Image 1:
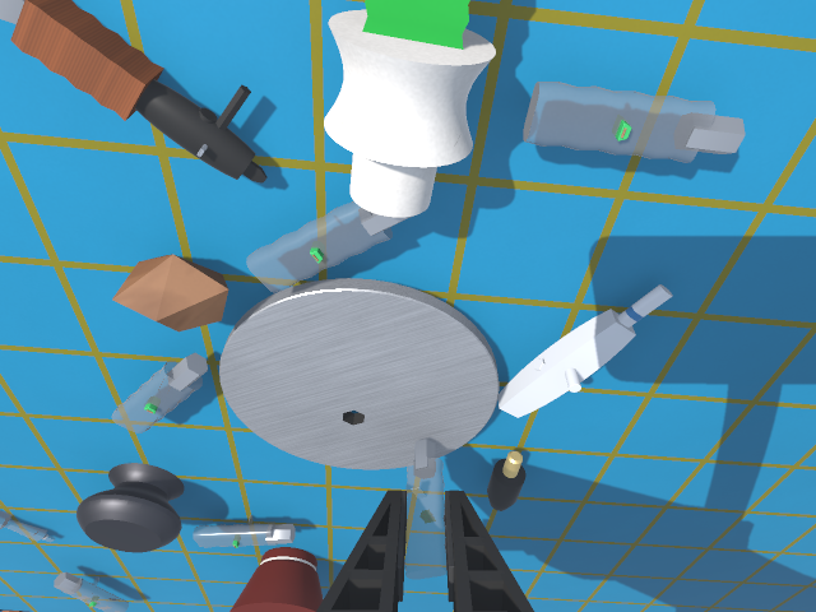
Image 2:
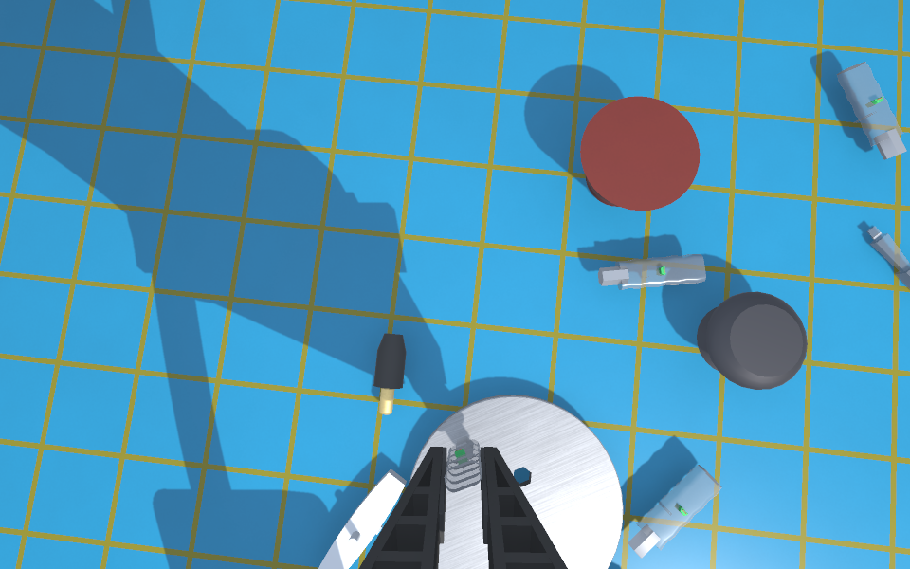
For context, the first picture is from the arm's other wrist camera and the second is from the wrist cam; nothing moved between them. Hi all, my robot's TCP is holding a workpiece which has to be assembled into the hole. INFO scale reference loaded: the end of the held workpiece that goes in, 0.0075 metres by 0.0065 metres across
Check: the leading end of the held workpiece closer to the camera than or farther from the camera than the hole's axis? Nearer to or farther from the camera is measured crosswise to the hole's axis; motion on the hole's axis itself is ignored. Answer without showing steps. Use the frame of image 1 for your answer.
Farther
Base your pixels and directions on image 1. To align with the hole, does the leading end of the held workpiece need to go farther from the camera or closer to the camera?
Closer
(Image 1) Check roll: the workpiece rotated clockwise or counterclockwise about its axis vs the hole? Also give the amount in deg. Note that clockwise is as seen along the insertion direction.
Clockwise, 2.3°
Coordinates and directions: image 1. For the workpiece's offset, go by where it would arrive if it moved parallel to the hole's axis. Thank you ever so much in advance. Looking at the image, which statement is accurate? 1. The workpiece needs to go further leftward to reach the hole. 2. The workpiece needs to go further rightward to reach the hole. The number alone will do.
1
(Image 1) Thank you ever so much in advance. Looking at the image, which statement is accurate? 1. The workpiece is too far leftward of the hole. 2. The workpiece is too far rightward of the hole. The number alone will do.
2
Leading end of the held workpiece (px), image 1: x=424, y=445
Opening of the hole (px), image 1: x=353, y=417
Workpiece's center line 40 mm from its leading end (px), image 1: x=426, y=568
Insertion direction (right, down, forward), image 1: [0.01, -0.66, 0.75]
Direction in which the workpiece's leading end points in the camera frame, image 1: [0.00, -0.66, 0.75]
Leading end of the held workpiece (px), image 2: x=464, y=445
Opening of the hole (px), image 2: x=522, y=476
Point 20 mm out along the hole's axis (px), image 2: x=529, y=494
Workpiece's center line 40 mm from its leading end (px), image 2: x=463, y=478
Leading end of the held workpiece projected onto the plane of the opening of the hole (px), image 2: x=464, y=444
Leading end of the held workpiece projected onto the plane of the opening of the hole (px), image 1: x=424, y=440
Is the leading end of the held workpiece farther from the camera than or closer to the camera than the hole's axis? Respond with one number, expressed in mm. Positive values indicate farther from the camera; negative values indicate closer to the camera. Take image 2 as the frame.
-17.3
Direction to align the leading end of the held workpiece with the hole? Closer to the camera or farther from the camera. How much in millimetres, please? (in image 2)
Farther, 17.3 mm
